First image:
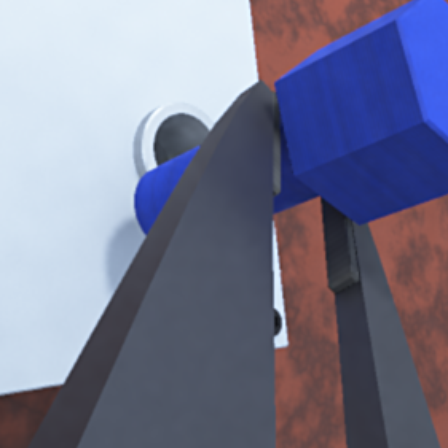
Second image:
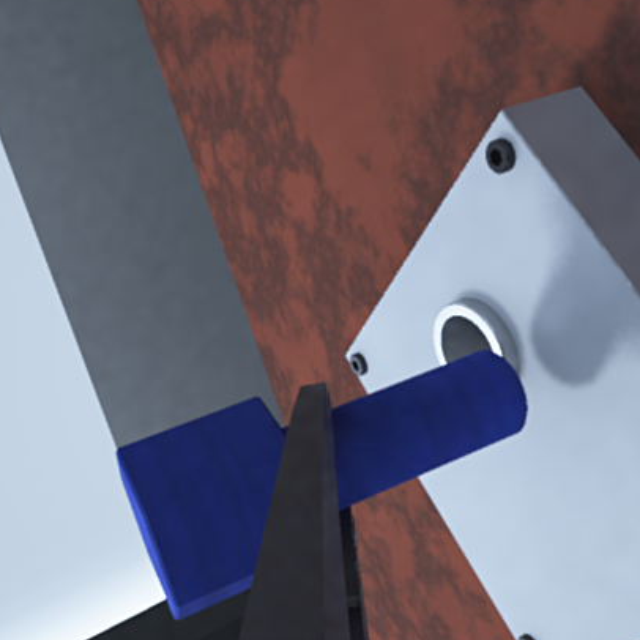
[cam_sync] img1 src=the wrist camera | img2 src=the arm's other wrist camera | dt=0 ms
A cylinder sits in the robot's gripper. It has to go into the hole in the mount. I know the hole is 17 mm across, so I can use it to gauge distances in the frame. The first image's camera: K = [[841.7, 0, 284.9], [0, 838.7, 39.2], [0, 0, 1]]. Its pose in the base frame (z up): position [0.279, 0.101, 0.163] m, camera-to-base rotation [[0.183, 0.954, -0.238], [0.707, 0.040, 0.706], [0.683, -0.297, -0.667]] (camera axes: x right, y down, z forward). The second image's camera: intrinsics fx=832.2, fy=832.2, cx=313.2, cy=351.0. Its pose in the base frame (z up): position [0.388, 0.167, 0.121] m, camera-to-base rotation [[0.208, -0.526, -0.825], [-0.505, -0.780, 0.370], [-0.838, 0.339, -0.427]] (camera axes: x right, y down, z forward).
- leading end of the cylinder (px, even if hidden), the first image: [164, 210]
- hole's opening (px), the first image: [186, 152]
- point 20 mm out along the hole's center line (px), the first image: [248, 130]
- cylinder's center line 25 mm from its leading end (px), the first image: [256, 170]
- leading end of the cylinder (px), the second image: [503, 389]
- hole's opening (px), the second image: [467, 354]
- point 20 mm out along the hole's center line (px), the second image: [388, 390]
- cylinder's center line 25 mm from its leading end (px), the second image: [383, 439]
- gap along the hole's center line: 7.1 mm
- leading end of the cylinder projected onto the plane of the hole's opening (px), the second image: [531, 375]
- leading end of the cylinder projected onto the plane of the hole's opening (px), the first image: [143, 216]
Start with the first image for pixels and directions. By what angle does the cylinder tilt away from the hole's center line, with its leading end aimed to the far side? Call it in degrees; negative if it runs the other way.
-6
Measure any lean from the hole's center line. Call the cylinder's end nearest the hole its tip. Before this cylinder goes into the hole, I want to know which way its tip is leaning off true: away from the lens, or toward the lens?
Toward the lens
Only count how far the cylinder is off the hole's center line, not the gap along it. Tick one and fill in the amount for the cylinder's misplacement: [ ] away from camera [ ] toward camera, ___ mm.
Toward camera, 14.9 mm
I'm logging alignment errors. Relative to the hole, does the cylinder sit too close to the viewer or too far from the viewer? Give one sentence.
It sits too close to the viewer.
